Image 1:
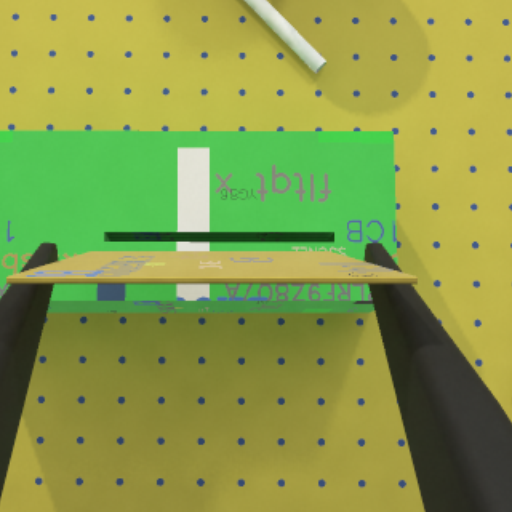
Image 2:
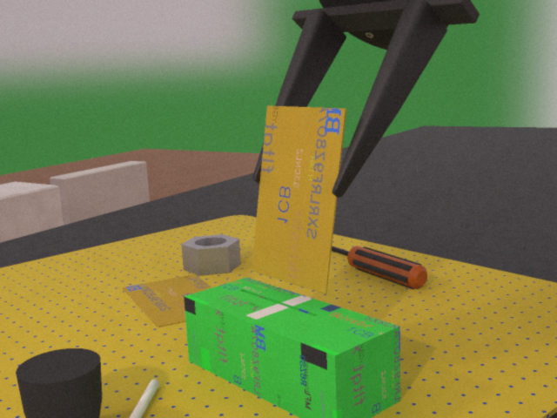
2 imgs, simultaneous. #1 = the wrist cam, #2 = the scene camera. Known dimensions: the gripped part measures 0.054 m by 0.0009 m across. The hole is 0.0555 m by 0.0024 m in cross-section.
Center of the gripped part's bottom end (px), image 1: (210, 252)
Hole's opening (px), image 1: (219, 237)
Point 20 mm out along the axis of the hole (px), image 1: (221, 222)
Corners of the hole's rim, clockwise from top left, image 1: (104, 231), (334, 232), (334, 242), (104, 241)
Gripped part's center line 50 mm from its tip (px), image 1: (211, 265)
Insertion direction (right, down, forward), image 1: [-0.01, 0.13, 0.99]
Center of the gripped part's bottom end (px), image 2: (286, 281)
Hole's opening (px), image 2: (276, 301)
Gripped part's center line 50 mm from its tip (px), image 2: (297, 181)
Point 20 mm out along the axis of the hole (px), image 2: (274, 263)
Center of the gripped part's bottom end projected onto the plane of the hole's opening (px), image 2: (287, 300)
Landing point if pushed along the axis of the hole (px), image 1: (210, 258)
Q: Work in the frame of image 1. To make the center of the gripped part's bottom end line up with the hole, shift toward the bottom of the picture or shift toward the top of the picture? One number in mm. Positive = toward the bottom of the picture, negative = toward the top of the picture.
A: -5.3
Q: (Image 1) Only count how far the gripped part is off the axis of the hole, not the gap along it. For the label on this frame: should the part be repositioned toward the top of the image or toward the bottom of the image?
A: Top
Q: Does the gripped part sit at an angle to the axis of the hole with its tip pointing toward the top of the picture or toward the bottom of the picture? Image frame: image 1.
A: Up
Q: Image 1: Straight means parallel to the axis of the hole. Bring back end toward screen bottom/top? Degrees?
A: Toward screen top, 11°
